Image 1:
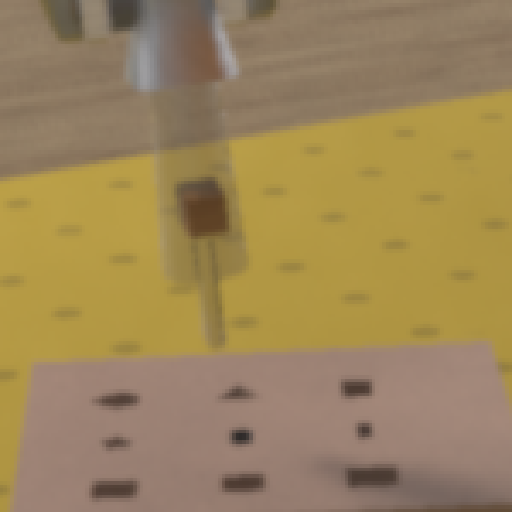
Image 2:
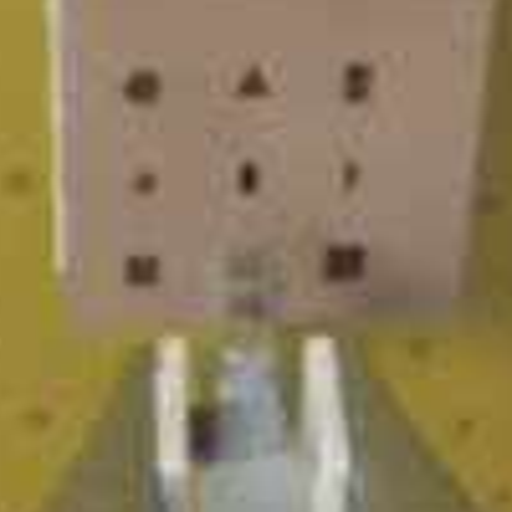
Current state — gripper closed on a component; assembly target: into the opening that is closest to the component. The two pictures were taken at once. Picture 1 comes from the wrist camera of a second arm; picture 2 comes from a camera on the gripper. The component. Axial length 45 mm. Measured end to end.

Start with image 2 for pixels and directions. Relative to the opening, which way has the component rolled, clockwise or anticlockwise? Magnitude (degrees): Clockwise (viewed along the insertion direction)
Can't tell exactly from this view: probably between 8.0° clockwise and 34.0° anticlockwise. A closer look or another angle would help.
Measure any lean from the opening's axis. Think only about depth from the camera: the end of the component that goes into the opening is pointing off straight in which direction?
Away from the camera
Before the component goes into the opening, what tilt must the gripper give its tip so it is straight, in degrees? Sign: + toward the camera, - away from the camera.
+1.9°
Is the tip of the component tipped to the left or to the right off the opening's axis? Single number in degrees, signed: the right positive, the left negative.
4.7
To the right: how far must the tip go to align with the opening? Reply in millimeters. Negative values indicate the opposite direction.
2
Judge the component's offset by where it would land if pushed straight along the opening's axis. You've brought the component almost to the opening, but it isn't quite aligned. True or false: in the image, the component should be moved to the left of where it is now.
False
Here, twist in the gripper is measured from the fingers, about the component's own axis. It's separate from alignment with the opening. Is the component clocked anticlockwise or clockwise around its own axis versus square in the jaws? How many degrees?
Hard to tell from this view: somewhere between 7.0° clockwise and 35.0° anticlockwise. I'd look again from closer, or from another side.
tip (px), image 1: (215, 344)
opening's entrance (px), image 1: (241, 436)
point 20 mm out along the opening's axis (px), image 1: (235, 239)
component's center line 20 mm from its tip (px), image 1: (190, 144)
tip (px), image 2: (240, 231)
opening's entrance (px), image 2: (248, 180)
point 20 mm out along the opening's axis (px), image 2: (273, 275)
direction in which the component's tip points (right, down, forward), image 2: [-0.01, -0.41, 0.91]
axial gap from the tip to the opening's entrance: 10 mm
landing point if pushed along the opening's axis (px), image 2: (229, 186)
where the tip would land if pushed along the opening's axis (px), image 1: (218, 440)
